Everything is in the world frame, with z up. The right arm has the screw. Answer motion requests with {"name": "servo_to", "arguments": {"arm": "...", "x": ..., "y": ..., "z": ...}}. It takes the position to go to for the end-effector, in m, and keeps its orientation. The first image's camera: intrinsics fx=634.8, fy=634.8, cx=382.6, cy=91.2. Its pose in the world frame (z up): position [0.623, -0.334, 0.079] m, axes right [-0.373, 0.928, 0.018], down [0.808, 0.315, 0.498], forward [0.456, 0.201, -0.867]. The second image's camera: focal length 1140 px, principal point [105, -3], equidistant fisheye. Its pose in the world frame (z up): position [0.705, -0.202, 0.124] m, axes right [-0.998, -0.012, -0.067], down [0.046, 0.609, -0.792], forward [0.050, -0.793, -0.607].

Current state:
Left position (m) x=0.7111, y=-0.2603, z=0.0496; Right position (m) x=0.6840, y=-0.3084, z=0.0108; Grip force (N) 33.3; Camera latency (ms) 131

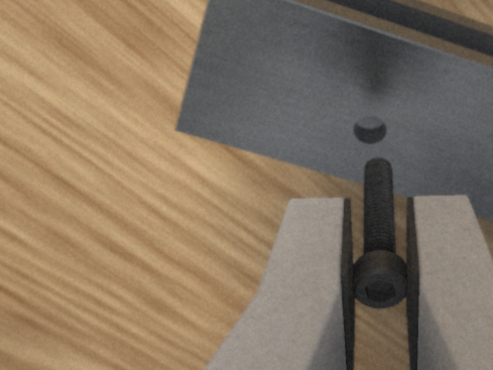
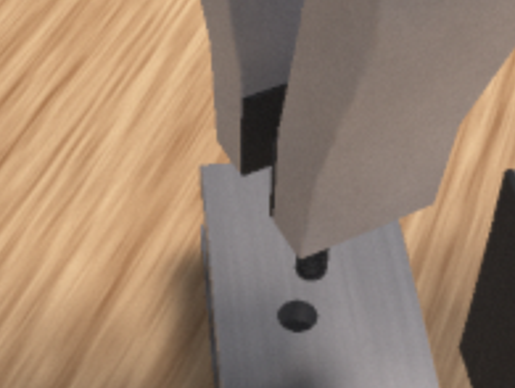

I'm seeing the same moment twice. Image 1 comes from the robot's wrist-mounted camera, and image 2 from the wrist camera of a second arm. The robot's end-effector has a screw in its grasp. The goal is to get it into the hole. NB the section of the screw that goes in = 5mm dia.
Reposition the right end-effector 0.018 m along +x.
{"name": "servo_to", "arguments": {"arm": "right", "x": 0.7020, "y": -0.3084, "z": 0.0108}}

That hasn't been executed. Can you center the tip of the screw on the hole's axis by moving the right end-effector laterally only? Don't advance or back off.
{"name": "servo_to", "arguments": {"arm": "right", "x": 0.6852, "y": -0.3094, "z": 0.0108}}
